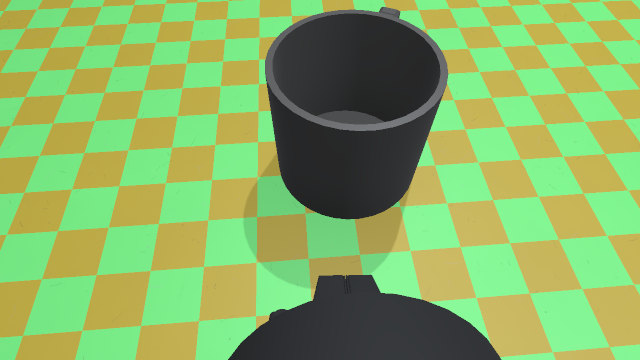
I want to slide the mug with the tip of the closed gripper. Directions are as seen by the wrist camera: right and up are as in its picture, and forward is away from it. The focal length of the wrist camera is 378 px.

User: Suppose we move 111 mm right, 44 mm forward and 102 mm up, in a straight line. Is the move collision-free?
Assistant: Yes

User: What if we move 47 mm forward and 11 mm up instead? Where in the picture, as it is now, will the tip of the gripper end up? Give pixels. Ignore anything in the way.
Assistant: [338, 236]

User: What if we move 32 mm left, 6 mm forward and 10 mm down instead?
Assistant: [258, 308]

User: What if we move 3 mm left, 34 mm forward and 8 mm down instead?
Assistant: [333, 283]

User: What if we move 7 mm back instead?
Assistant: [346, 292]
